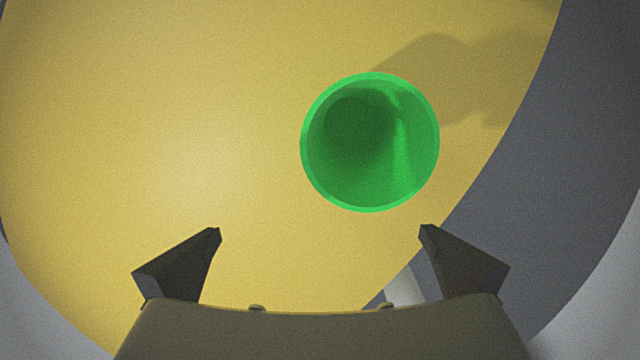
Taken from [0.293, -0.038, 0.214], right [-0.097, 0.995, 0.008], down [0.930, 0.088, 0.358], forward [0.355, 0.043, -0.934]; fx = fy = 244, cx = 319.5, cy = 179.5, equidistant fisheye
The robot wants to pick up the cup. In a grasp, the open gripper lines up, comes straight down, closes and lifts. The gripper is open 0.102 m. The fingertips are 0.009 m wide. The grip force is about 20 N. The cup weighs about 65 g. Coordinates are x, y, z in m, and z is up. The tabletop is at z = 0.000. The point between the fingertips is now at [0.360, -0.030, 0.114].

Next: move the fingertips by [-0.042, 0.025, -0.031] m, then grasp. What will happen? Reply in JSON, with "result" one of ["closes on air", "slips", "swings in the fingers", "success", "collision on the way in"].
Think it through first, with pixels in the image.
Open fingertips: [279, 142] and [450, 143]
Their height above the table: 0.083 m
Way in: clear.
The fingers overlap it by 0.013 m from their tips.
Width at the pads: 0.074 m
Once gripped, the pads press on it head-on.
Weight: about 65 g
Center of mass: [358, 130], 0.003 m horizontally from the middle of where it's gripped
The pads can hold that.
Answer: {"result": "success"}

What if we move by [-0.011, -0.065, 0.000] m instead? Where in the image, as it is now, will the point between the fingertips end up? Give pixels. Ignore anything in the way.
[193, 201]

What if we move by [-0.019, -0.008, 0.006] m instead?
[304, 205]
